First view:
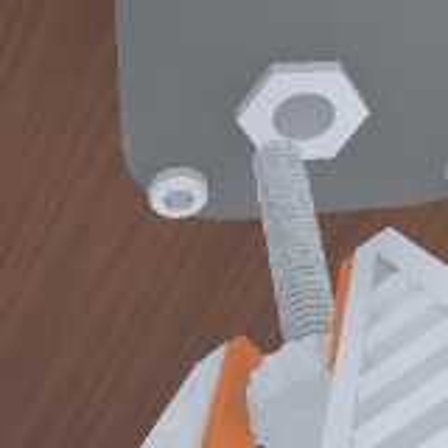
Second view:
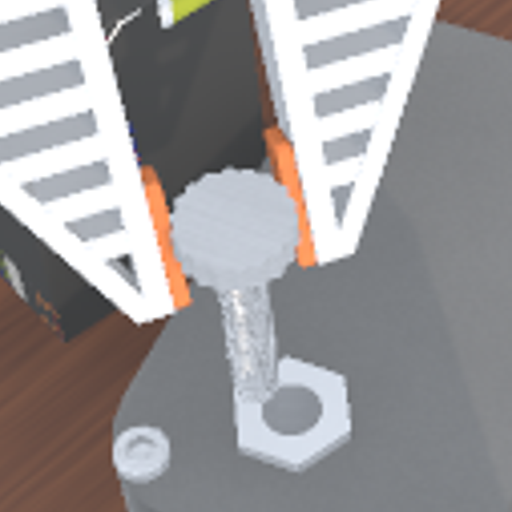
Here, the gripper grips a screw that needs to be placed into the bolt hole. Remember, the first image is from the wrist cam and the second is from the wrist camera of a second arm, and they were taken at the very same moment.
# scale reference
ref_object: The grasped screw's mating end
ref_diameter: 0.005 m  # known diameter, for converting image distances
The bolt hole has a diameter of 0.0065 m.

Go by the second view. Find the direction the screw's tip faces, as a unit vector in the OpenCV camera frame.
[-0.02, 0.61, 0.79]

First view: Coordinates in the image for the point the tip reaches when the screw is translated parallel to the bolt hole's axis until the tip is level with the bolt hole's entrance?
[272, 126]

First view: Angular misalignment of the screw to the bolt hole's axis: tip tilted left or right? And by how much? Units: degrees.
left, 1 deg

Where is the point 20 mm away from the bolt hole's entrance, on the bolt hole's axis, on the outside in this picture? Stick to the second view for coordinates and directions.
[276, 300]

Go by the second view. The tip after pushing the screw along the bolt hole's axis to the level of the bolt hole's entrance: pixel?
[260, 407]

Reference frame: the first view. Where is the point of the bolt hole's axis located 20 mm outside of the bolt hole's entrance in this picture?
[333, 265]

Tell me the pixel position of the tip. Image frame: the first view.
[277, 156]

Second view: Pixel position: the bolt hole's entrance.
[292, 409]

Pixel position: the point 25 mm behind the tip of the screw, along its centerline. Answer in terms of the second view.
[237, 245]

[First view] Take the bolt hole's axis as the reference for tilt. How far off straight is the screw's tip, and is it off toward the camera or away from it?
2°, toward the camera

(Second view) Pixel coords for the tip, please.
[256, 383]

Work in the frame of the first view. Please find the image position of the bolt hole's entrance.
[304, 117]

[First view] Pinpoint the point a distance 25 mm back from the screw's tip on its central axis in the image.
[318, 369]

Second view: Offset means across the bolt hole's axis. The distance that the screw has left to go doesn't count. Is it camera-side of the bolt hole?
No.

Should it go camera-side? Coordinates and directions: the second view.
Yes.

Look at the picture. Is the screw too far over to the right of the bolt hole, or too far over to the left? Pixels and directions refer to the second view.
left
